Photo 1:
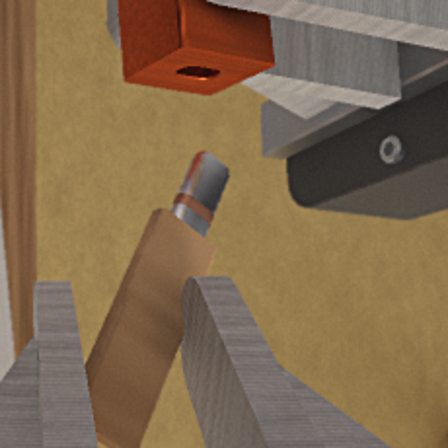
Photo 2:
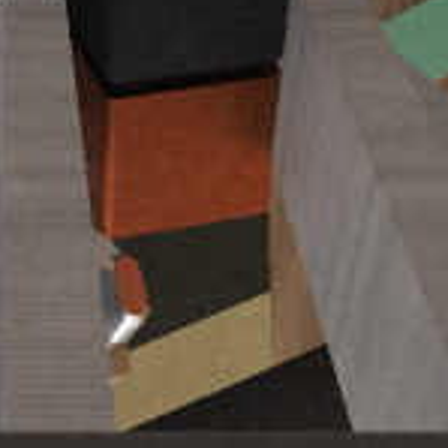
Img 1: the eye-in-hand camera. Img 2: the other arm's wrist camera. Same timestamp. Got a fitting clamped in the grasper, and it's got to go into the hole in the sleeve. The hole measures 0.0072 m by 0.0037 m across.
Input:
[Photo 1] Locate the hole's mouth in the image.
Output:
(198, 73)
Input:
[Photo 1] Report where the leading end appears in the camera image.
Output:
(213, 162)
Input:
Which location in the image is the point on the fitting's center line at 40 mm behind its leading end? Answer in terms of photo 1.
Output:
(107, 417)
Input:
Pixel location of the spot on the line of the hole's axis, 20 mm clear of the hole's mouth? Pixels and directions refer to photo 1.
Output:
(211, 207)
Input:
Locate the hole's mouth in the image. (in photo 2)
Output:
(150, 157)
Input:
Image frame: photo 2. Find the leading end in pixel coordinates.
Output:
(130, 285)
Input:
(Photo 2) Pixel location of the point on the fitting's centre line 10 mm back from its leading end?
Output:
(108, 314)
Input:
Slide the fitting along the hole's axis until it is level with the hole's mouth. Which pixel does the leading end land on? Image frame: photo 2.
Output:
(136, 159)
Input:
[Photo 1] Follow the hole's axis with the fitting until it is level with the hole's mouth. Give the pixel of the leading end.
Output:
(204, 70)
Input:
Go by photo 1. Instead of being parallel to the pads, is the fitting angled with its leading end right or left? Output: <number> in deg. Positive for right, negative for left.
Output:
27
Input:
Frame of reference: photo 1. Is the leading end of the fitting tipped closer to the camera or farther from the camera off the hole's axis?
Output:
farther
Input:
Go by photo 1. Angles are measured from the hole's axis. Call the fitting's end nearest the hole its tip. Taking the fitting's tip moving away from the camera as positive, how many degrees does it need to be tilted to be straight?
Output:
-24°
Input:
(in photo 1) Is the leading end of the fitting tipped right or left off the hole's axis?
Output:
right
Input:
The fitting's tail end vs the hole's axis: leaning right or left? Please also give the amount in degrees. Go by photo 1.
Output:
left, 22°
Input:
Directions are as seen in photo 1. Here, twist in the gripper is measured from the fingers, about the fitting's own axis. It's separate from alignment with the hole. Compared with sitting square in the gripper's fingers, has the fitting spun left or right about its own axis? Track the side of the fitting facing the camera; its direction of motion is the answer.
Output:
right
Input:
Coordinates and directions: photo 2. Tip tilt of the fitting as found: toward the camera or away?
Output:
As found, the tip is tilted 30° toward the camera.
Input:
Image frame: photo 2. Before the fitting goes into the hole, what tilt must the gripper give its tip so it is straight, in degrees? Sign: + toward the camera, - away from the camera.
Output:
-30°
